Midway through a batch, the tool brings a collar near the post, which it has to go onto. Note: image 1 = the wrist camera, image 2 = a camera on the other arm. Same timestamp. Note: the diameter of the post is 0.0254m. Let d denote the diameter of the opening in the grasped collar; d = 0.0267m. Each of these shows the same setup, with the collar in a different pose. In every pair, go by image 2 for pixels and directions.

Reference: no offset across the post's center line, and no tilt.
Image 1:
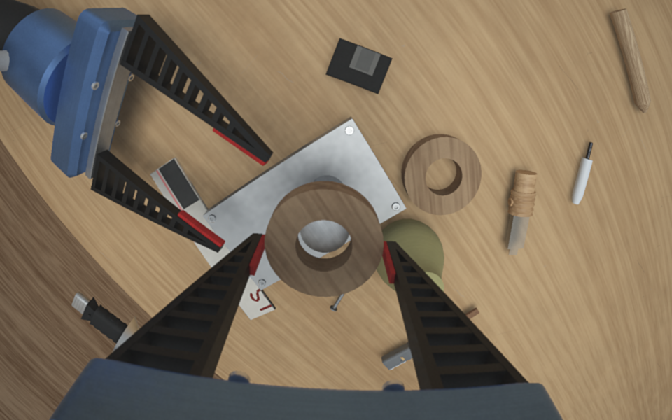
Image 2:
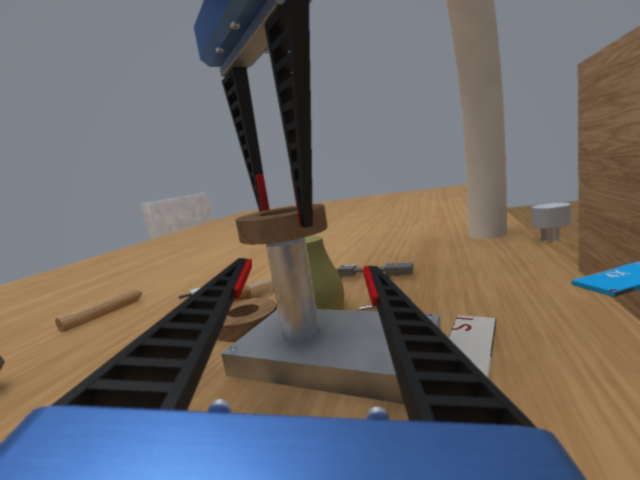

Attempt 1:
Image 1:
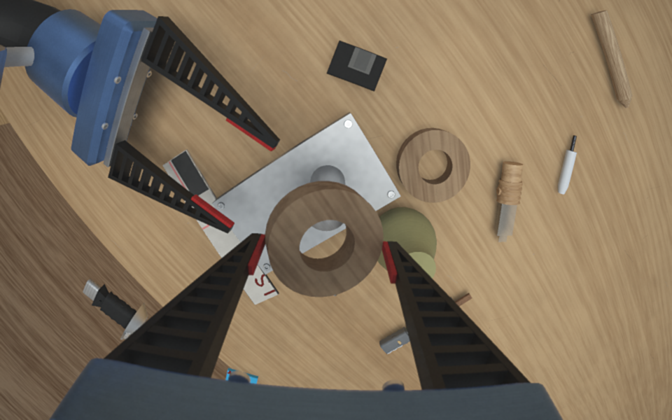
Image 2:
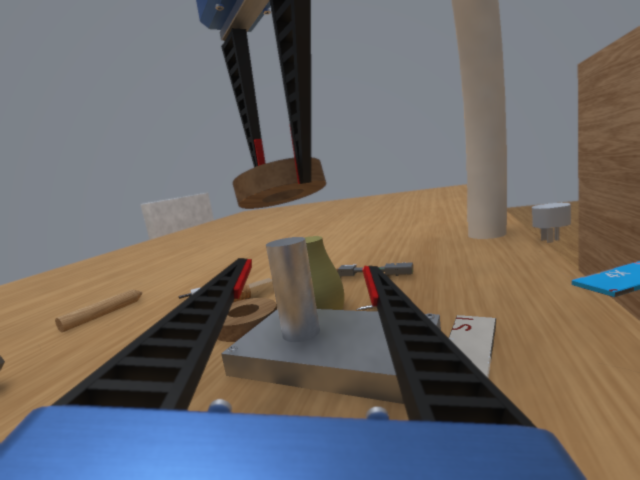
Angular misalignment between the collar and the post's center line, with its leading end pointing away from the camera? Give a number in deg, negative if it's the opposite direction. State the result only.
-14
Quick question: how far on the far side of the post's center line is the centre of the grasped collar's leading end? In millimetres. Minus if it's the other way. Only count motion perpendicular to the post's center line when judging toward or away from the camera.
-0.6
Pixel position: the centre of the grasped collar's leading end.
[283, 195]
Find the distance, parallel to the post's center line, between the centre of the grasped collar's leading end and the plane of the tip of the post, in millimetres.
28.8 mm

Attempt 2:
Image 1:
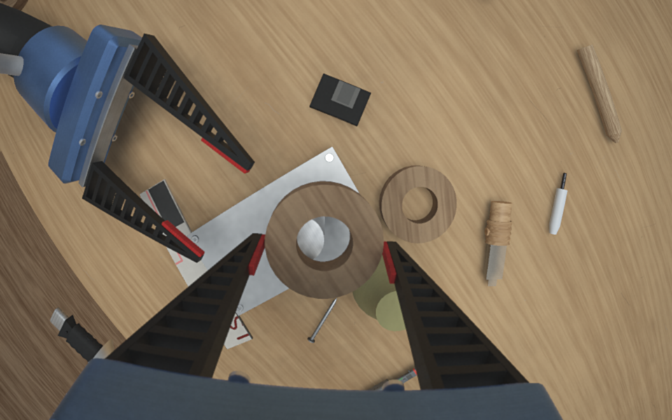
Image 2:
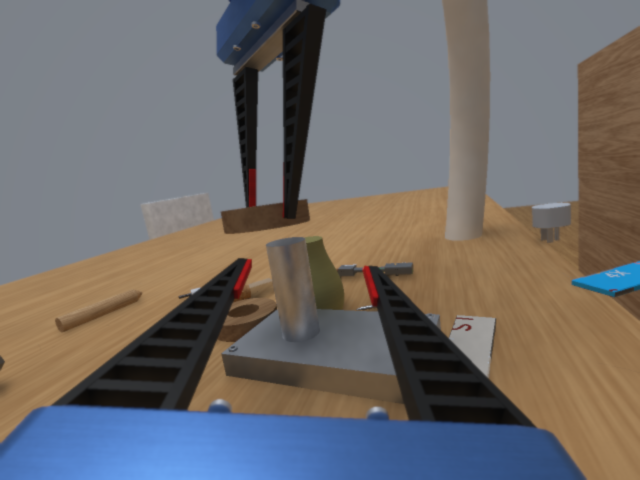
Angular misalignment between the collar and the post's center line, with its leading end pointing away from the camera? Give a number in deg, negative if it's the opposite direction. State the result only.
-4
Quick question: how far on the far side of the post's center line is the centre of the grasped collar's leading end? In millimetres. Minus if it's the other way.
9.3
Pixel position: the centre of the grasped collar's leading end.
[268, 226]
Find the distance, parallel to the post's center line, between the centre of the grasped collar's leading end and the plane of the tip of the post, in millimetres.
10.2 mm

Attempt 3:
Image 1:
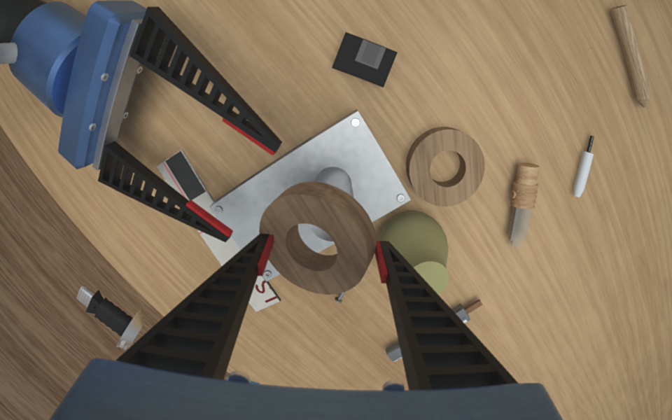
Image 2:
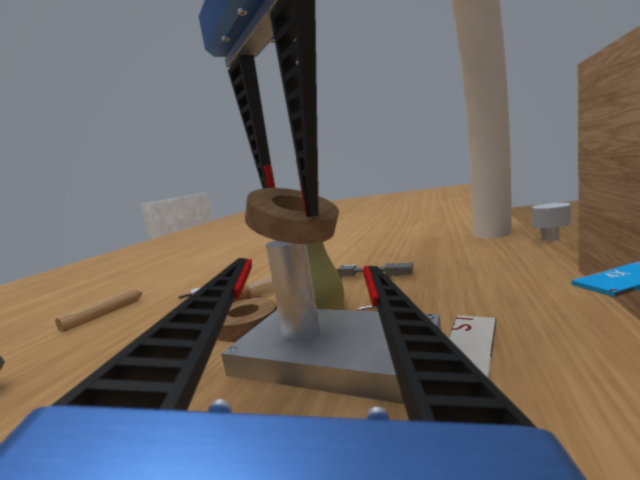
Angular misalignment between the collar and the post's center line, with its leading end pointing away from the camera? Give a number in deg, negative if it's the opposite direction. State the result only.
16
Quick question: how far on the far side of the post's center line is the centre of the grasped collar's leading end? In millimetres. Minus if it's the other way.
-3.3
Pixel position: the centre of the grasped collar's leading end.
[290, 224]
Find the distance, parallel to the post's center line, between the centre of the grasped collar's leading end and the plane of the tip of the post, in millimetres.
11.0 mm

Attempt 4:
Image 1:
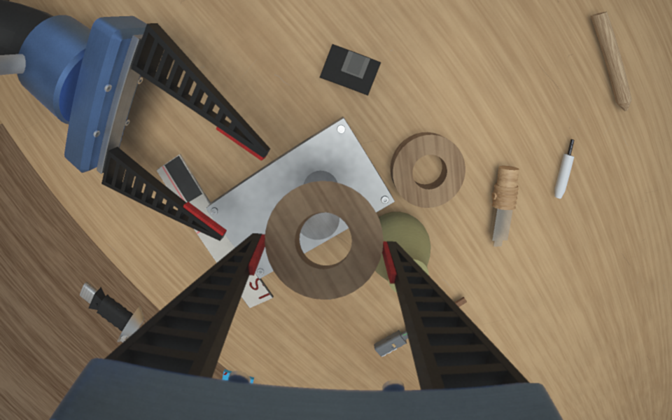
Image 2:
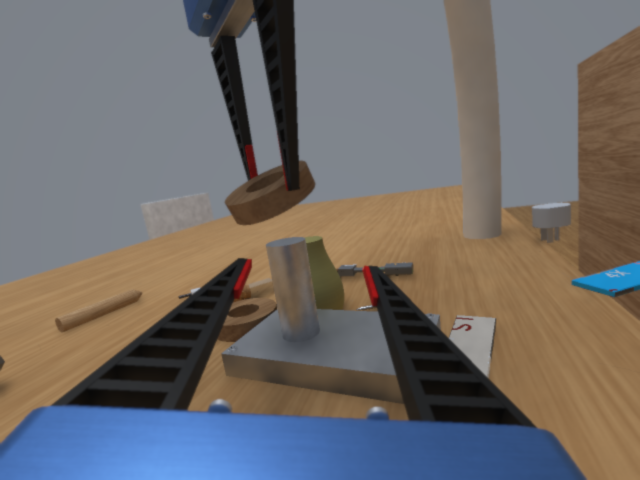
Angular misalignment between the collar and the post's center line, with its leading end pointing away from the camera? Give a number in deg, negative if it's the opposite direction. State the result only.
13
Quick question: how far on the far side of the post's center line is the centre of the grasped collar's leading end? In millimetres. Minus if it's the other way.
5.2
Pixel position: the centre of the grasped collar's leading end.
[275, 201]
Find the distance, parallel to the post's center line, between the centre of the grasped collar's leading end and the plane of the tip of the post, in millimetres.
25.8 mm

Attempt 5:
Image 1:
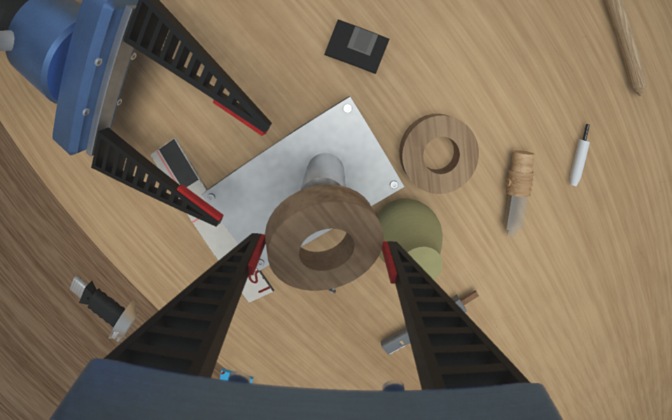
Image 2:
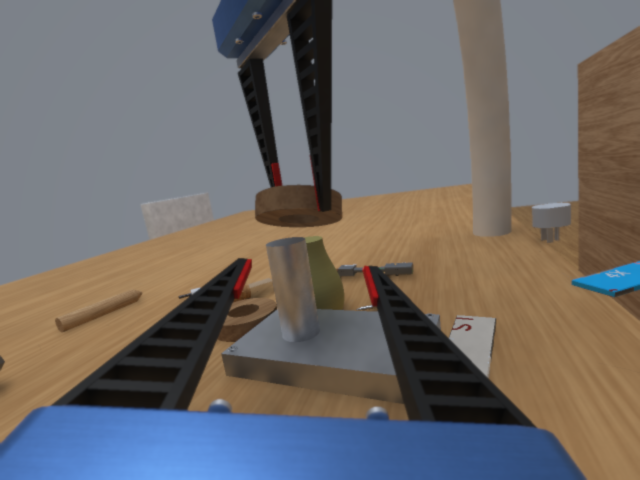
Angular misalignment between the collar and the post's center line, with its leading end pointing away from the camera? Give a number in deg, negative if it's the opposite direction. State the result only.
-20
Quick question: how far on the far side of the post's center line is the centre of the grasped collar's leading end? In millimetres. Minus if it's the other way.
4.9
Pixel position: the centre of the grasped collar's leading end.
[299, 219]
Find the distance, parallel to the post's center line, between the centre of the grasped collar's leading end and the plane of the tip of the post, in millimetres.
12.1 mm
